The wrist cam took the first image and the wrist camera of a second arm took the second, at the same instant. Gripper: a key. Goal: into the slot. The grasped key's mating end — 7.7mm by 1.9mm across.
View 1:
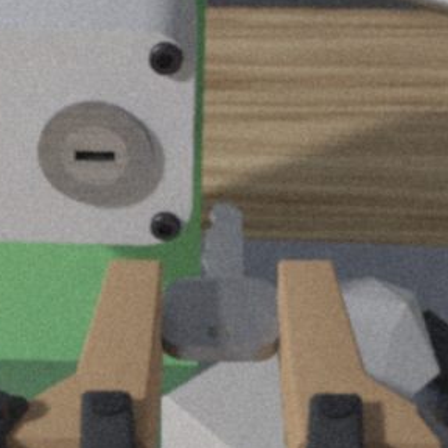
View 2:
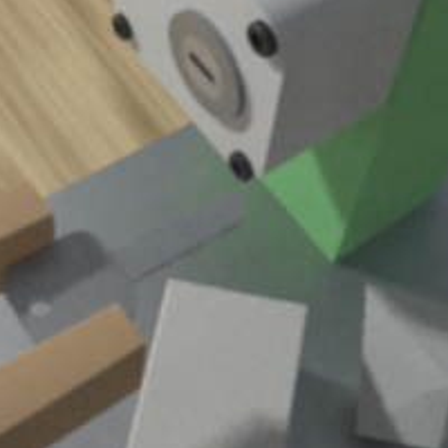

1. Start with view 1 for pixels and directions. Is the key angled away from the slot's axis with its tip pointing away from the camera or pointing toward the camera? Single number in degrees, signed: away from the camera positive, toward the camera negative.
+2.1
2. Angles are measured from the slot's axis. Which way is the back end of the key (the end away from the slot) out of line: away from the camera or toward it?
Toward it
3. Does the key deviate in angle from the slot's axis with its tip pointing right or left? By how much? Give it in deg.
Right, 0.7 deg
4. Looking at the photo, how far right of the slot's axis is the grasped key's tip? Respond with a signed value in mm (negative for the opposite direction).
+26
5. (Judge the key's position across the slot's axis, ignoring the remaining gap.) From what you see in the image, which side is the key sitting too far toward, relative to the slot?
The right
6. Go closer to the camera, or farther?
Closer.
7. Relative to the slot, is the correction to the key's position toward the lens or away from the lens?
Toward the lens
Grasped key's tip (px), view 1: (222, 207)
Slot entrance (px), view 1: (94, 156)
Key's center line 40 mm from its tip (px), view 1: (220, 333)
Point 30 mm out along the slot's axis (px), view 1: (77, 240)
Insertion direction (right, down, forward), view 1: [0.06, -0.51, 0.86]
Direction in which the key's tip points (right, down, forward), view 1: [0.07, -0.48, 0.88]
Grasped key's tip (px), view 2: (240, 200)
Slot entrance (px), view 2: (202, 67)
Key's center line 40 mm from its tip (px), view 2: (48, 304)
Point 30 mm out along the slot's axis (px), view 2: (68, 135)
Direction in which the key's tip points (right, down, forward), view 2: [0.83, -0.40, 0.39]
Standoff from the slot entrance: 9 mm
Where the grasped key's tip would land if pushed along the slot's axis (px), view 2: (280, 176)
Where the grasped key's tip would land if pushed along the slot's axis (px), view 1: (222, 182)
